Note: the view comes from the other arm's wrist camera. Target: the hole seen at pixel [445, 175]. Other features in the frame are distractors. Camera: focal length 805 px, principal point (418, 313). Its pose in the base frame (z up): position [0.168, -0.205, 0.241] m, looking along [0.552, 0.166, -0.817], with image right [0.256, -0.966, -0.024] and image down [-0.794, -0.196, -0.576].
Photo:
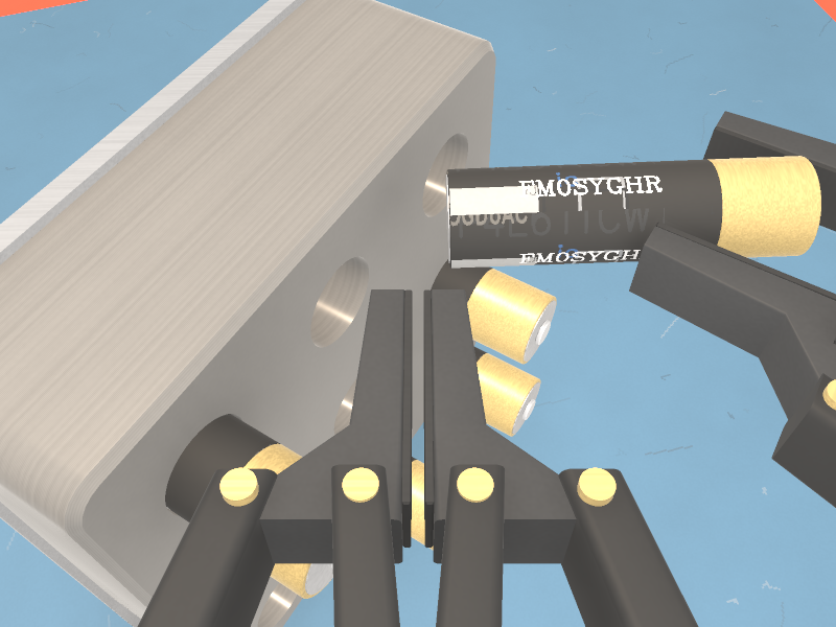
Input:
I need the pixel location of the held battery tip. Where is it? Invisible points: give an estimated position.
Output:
(447, 219)
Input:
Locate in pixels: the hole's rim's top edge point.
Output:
(463, 133)
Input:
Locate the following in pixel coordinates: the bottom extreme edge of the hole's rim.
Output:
(428, 216)
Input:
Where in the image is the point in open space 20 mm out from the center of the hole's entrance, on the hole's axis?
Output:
(528, 210)
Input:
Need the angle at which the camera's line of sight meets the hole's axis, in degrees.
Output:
69°
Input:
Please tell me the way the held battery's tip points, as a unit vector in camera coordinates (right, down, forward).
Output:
[-1.00, 0.03, 0.02]
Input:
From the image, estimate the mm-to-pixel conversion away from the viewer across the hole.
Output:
1.7
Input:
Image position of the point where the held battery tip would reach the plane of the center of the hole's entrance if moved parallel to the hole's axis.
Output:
(393, 194)
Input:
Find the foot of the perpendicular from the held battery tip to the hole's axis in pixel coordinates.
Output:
(495, 196)
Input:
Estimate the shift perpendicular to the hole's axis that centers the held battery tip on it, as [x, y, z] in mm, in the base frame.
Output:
[18.9, -5.8, -11.9]
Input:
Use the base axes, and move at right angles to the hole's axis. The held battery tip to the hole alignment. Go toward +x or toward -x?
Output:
+x
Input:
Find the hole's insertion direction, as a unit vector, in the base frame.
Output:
[0.29, 0.96, 0.00]
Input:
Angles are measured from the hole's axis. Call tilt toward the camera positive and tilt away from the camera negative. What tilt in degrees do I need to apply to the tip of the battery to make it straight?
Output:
-22°
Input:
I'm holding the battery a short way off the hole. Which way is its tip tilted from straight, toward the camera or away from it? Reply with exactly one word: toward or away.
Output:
toward
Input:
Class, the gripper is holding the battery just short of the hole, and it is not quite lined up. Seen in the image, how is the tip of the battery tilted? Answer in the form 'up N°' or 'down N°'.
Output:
down 25°
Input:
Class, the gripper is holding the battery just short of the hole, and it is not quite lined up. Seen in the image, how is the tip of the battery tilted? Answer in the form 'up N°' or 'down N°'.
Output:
down 25°
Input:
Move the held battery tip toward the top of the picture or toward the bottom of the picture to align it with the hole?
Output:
Up
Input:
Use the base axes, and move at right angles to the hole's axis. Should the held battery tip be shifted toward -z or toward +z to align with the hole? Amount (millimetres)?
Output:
-z, 11.9 mm
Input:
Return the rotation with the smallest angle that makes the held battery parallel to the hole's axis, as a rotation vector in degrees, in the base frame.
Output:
[1, 0, -33]
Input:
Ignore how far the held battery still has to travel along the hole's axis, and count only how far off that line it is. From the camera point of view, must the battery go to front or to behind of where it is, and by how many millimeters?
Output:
To behind, 21.8 mm
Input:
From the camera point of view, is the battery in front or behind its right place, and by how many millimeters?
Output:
In front, 21.8 mm
